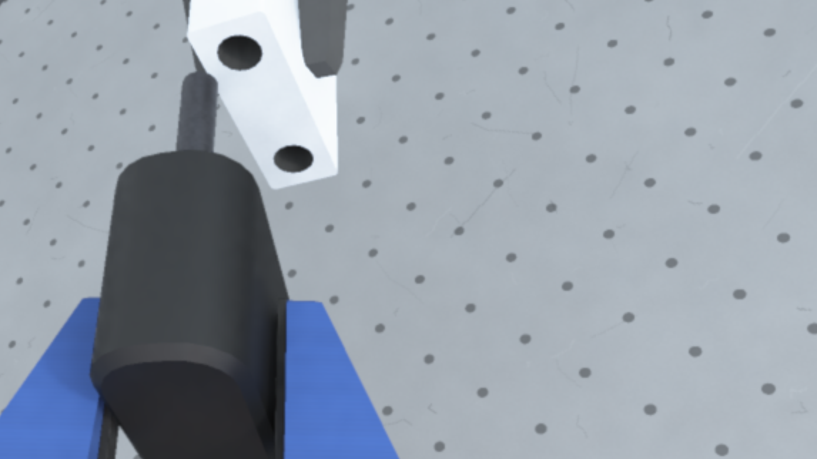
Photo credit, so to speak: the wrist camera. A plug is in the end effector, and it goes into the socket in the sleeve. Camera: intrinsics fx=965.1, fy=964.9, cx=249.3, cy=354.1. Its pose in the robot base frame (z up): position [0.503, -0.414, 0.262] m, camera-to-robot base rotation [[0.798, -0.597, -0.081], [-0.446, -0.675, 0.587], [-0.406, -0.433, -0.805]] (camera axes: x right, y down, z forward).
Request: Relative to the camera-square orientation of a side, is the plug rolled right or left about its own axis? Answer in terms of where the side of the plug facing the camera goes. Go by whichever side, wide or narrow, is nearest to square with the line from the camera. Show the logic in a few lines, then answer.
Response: Across its tip, its midline runs from [201, 139] to [233, 135]
Square to the camera, that would run from [201, 136] to [233, 139]
So it's rolled about 15° left
Final answer: Left
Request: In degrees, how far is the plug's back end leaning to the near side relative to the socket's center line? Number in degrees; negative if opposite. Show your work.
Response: If it were straight, the plug would be seen about 46° from end-on
It's seen about 46° from end-on
Its back end leans 46 - 46 = 0°
Final answer: 0
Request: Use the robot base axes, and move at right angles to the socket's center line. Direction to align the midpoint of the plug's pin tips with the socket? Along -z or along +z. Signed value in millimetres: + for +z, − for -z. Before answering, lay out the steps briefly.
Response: Move right ≈ 6.3 mm, along [0.77, -0.47, -0.44]
Move to the far side ≈ -5.2 mm, along [-0.41, 0.17, -0.90]
z: 6.3 × -0.44 + -5.2 × -0.9 = 1.9 mm
Final answer: 1.9
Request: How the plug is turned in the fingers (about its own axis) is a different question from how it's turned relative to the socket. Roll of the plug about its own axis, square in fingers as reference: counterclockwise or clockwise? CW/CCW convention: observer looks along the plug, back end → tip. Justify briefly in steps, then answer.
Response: Across its tip, its midline runs from [201, 139] to [233, 135]
Square in the fingers, that would run from [201, 137] to [233, 137]
So it's rolled about 10° counterclockwise
Final answer: Counterclockwise
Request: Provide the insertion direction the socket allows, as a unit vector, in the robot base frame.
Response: [0.49, 0.87, -0.06]
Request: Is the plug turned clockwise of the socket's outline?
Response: Yes.
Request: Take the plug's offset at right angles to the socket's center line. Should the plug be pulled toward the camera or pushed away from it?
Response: pulled
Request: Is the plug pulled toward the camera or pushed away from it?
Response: pushed
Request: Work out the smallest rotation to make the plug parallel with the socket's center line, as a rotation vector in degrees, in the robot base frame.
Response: [0, 0, 0]
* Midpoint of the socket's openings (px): [268, 109]
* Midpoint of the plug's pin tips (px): [217, 137]
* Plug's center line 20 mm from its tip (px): [209, 261]
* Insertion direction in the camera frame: [0.03, -0.85, 0.52]
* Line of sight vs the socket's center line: 44 deg
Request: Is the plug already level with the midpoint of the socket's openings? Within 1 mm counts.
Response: Yes
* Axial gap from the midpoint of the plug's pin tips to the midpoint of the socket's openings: 0.2 mm
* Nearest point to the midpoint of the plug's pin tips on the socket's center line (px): [268, 110]
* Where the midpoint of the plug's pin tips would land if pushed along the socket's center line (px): [217, 136]
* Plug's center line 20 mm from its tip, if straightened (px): [209, 261]
